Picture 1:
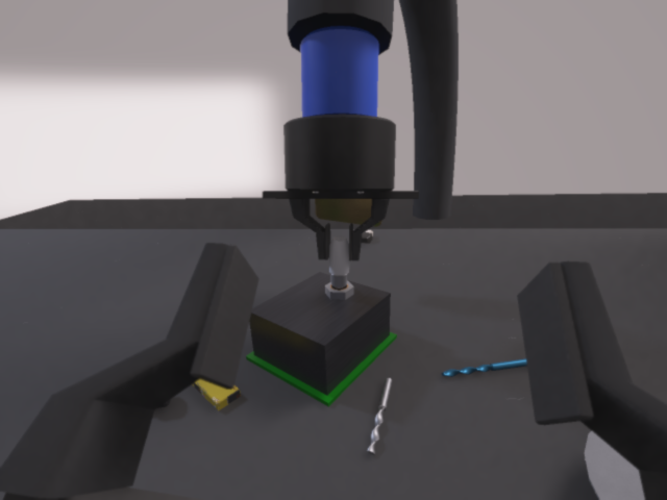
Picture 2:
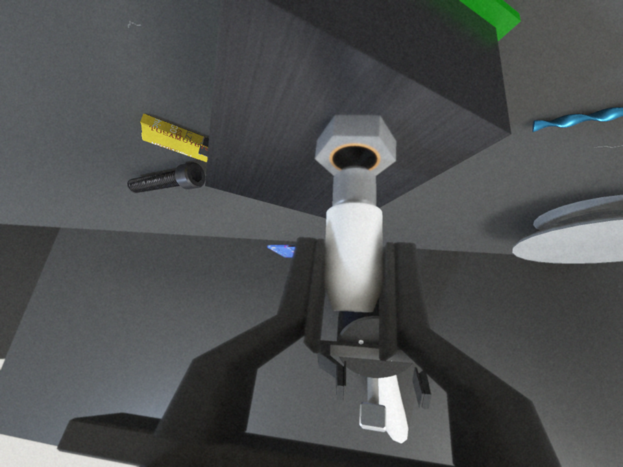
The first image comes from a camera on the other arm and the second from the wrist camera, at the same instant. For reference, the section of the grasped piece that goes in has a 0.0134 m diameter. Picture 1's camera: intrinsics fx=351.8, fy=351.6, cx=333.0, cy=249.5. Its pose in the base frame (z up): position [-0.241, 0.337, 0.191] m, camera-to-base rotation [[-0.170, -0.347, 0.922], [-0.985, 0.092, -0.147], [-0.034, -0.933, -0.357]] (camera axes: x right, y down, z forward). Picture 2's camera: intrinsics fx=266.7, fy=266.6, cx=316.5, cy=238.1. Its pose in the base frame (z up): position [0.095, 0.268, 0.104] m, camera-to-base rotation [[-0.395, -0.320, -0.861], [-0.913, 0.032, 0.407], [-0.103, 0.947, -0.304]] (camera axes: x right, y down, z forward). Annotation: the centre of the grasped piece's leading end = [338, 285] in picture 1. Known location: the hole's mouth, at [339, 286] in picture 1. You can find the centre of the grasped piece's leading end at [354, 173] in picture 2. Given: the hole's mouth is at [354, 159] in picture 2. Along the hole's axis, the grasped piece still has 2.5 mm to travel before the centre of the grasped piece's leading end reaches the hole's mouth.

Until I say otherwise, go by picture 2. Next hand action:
Swing the grasped piece's back end 3 degrees left and 2 degrees toward the camera, pivoting on its tip. Move the grasped piece 3.9 mm toward the camera. Then slide it straight in.
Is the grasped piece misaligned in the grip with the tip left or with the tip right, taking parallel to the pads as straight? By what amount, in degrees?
left, 2 degrees
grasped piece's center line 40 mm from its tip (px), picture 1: [339, 241]
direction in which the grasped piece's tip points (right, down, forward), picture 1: [-0.01, 0.92, 0.40]
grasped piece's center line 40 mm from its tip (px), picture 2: [352, 300]
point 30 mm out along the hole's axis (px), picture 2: [348, 252]
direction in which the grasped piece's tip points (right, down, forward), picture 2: [0.05, -0.96, 0.28]
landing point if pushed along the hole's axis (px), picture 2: [355, 166]
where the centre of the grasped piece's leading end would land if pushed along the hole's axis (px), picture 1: [339, 288]
